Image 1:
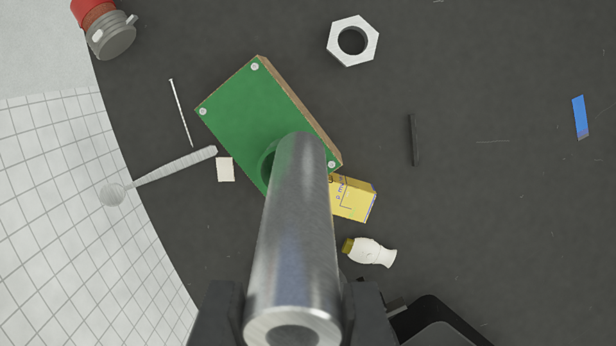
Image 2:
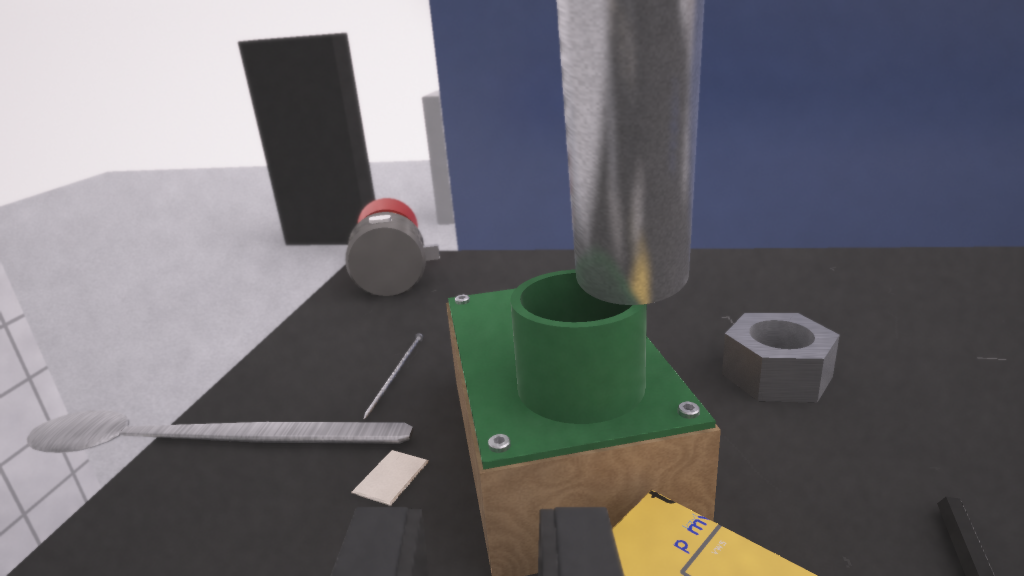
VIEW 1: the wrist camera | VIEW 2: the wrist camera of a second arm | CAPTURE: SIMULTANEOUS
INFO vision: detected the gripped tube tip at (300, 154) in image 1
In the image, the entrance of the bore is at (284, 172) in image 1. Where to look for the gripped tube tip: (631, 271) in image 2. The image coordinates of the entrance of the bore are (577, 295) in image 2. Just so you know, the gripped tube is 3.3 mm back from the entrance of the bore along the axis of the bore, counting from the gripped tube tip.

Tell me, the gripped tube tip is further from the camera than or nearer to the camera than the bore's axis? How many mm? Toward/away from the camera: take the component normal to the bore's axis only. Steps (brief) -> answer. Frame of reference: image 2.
Image 2: tip at (631, 271), bore at (577, 295)
Image 1: tip at (300, 154), bore at (284, 172)
Let g be the gap along the axis, d the offset away from image 2's camera, and s the offset to the right in image 2
s ≈ 15.7 mm
In image 2 it looks 6.6 mm out along the axis: 0.91 g + 0.42 d - 0.02 s = 6.6
In image 1 it looks -15.4 mm out along the axis: 0.32 g - 0.71 d - 0.63 s = -15.4
Solving: g = 3.3 mm, d = 9.3 mm
Answer: Further, 9.3 mm
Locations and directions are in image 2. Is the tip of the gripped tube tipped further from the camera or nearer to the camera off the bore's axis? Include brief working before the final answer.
If it were straight, the gripped tube would be seen about 67° from end-on
It's seen about 56° from end-on
Its rear end leans 67 - 56 = 11° nearer to the camera, so its tip points further from the camera
Answer: Further
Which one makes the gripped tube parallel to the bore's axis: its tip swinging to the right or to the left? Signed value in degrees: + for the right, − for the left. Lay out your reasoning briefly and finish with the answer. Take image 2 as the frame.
Tip at (631, 271)
50 mm back along its center line: (630, 106)
If it were straight, that would be at (632, 97)
The difference has a component of 4.0 px to the left
At about 3.96 px/mm, that's 4.0 / 3.96 = 1.0 mm
Its rear end leans asin(1.0 / 50) = 1° that way, so its tip points to the right
Answer: -1
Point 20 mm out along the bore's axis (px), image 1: (280, 181)
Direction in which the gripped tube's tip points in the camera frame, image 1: [0.00, -0.47, 0.88]
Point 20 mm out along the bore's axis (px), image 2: (575, 229)
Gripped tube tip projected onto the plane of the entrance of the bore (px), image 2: (631, 281)
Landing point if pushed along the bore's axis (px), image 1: (300, 152)
